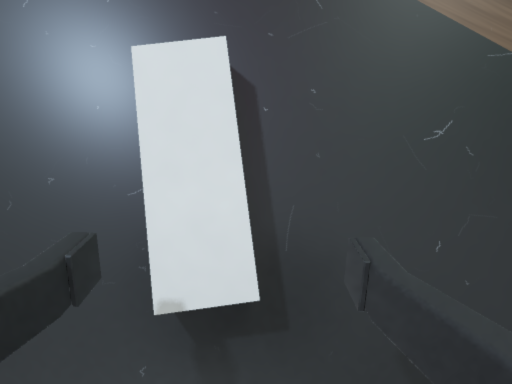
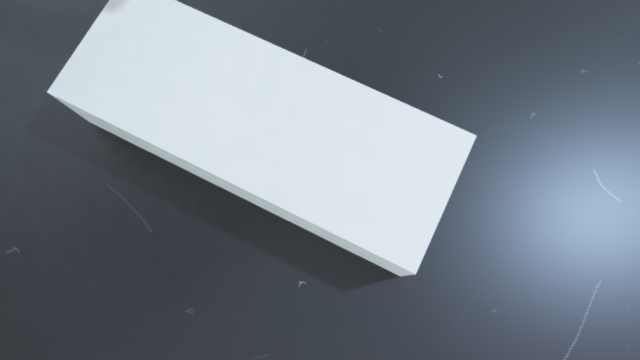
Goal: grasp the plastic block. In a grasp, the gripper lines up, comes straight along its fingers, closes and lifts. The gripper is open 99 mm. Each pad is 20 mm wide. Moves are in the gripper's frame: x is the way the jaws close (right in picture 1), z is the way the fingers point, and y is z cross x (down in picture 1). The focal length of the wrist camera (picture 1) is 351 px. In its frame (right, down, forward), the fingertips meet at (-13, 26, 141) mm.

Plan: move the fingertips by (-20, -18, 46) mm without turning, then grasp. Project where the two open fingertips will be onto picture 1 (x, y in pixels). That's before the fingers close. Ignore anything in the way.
(93, 181) and (286, 185)

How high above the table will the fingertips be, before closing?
41 mm

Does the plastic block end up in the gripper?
No.
